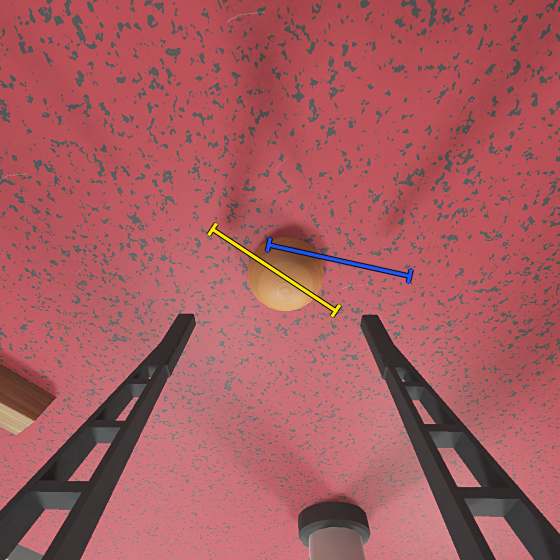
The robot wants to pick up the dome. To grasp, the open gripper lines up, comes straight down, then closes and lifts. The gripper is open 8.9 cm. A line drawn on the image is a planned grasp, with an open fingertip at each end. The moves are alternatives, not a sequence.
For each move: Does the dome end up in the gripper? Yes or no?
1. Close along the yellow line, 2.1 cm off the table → No
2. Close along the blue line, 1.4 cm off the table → No
